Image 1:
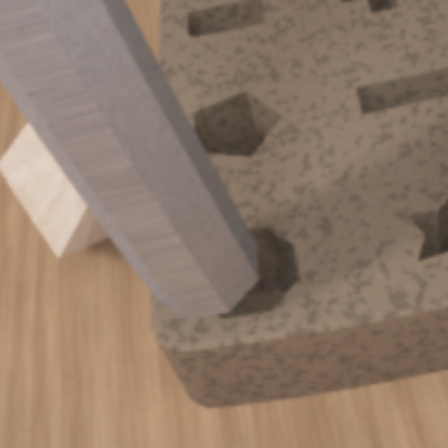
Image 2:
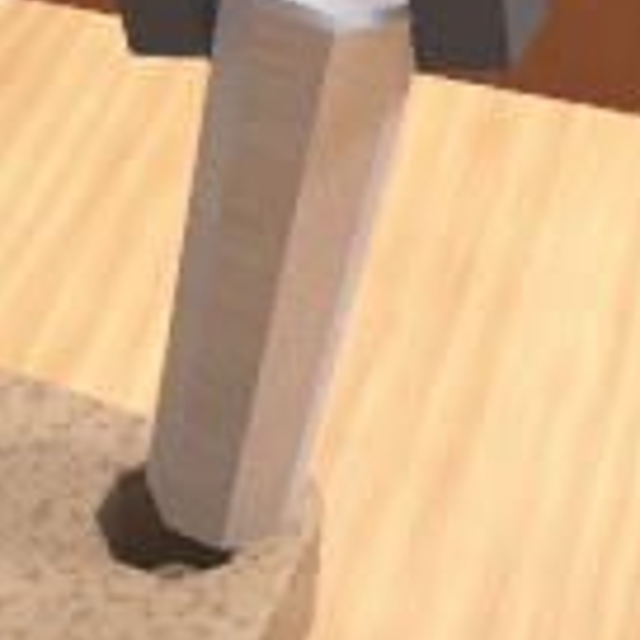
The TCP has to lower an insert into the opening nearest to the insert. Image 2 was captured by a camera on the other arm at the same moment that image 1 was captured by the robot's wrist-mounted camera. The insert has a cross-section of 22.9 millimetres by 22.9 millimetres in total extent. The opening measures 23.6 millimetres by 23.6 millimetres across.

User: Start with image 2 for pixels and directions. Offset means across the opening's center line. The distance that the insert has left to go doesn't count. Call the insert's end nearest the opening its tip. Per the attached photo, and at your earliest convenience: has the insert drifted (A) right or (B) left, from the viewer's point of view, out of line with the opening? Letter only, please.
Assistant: A
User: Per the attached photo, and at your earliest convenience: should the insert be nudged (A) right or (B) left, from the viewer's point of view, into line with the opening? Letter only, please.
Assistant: B
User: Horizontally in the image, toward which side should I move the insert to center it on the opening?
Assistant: The left.
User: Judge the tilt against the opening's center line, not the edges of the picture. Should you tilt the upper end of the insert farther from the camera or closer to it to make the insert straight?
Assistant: farther
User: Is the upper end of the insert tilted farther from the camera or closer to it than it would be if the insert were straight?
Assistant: closer
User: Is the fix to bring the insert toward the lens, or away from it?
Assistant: Toward the lens, 1.0 mm.
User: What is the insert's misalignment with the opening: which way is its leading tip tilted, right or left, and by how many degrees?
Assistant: Left, 6 degrees
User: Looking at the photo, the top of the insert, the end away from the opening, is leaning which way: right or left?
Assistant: right
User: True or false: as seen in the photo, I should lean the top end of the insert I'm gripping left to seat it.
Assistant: True
